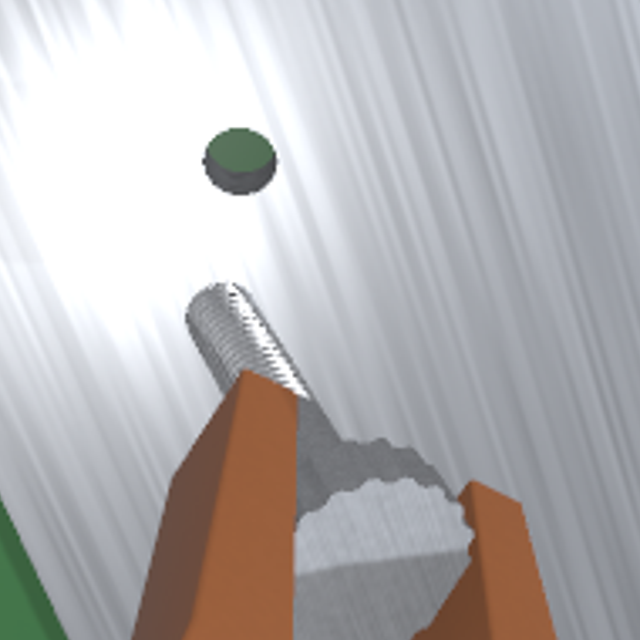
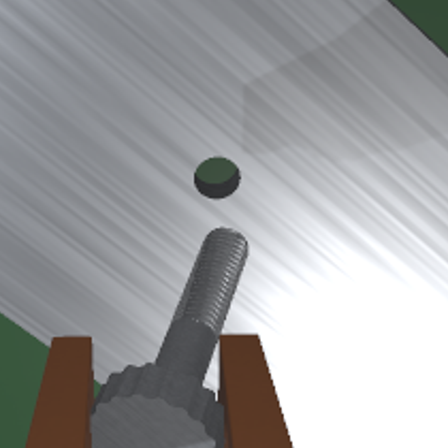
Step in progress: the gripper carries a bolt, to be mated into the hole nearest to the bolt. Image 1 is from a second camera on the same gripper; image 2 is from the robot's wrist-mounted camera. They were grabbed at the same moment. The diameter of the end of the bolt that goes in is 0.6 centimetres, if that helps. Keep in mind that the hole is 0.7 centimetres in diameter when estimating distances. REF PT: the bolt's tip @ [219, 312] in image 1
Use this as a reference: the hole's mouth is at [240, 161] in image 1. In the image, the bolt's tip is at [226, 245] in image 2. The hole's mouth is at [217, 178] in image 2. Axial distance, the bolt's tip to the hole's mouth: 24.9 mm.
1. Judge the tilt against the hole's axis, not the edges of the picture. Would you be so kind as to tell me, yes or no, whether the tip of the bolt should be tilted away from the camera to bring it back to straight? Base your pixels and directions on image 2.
Yes
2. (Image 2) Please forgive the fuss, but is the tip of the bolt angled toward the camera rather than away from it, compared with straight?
Yes
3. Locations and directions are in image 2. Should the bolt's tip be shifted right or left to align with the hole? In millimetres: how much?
0.0 mm
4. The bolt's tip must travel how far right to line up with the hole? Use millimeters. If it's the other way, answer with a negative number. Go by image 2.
0.0
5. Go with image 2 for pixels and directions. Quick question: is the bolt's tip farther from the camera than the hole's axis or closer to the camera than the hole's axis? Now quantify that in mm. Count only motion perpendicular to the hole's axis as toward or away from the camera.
Closer, 2.4 mm
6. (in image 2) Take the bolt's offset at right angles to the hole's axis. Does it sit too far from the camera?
No.
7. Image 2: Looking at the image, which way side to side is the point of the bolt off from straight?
Right
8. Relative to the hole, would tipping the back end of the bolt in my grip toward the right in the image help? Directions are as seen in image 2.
Yes
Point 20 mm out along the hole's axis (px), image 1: [231, 260]
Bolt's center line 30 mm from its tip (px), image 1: [344, 525]
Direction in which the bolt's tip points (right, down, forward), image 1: [-0.33, -0.42, 0.84]
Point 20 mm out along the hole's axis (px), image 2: [226, 243]
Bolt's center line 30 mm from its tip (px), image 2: [164, 410]
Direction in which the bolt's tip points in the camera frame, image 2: [0.28, -0.55, 0.79]
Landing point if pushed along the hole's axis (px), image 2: [214, 163]
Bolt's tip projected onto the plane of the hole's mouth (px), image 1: [231, 183]
